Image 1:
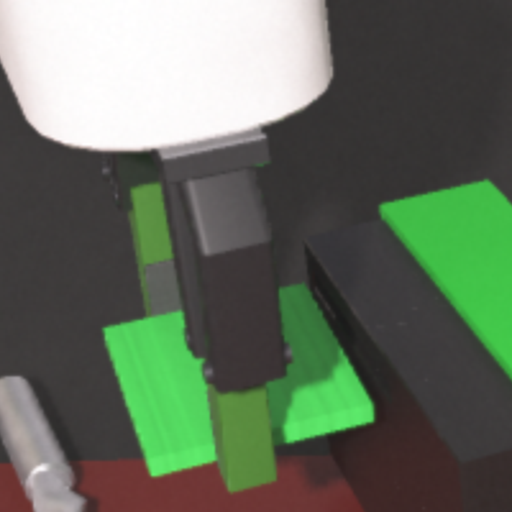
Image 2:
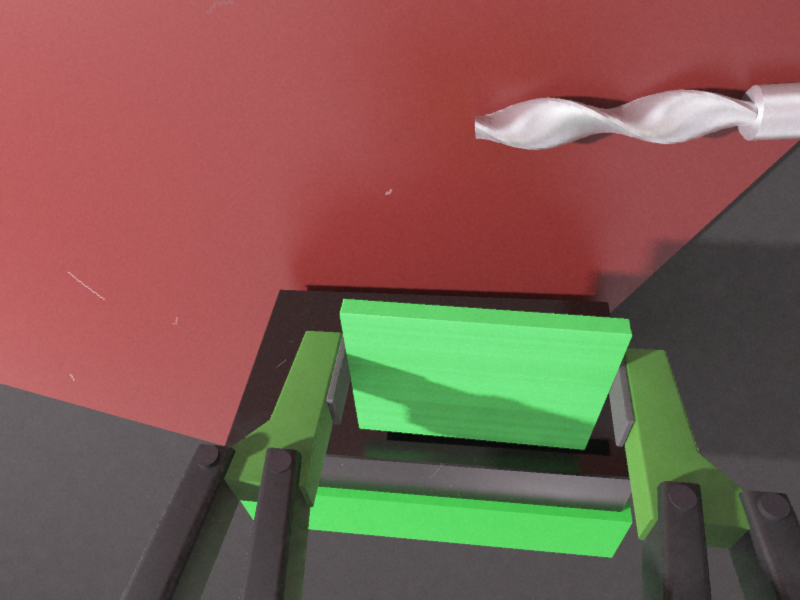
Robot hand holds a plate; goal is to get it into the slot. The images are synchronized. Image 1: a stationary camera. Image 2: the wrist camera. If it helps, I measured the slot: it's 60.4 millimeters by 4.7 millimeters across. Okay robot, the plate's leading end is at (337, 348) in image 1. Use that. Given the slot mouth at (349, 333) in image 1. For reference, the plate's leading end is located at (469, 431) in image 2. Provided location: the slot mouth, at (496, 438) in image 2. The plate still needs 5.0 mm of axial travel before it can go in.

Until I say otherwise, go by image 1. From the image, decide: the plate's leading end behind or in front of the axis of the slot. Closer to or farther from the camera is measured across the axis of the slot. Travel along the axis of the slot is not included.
In front
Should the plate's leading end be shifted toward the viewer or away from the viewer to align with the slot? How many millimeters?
Away, 7.0 mm
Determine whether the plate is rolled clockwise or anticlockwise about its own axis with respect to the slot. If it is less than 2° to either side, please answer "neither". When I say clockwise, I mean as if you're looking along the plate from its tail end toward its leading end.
neither
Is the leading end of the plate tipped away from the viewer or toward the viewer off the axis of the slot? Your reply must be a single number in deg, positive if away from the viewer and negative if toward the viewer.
-2
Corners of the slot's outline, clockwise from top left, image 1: (312, 270), (388, 383), (390, 402), (314, 287)
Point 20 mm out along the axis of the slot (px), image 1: (265, 354)
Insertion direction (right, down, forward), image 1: [0.91, -0.20, 0.35]
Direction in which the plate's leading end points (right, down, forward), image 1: [0.93, -0.19, 0.32]
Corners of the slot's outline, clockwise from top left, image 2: (390, 424), (608, 438), (610, 454), (388, 438)
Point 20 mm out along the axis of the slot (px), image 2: (500, 399)
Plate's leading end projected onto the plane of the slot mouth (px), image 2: (469, 440)
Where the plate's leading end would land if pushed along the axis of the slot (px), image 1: (358, 342)
